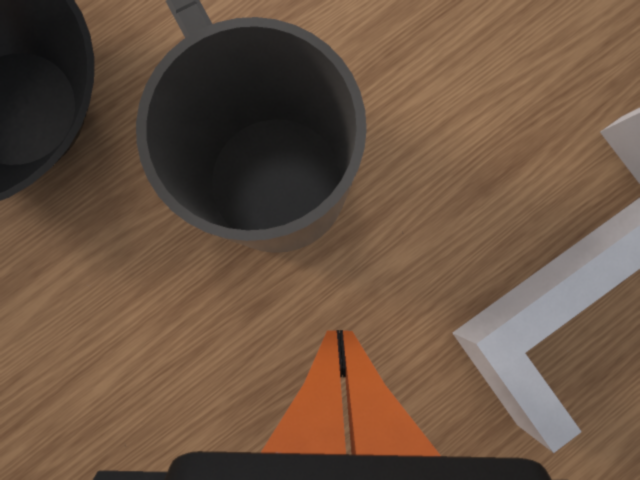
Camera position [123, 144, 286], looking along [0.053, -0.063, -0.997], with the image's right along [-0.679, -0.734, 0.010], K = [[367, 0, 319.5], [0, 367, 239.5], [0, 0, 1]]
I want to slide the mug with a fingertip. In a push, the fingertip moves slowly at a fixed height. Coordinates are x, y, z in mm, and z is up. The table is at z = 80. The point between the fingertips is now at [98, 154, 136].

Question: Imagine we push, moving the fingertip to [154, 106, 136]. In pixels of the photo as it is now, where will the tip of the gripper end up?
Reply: [331, 155]

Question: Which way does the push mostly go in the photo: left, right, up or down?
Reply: up

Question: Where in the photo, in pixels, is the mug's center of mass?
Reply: [263, 155]

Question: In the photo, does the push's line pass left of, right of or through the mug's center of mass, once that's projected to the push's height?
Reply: Right of it

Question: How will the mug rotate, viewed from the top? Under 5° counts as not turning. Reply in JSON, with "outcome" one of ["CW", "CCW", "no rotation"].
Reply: {"outcome": "CCW"}
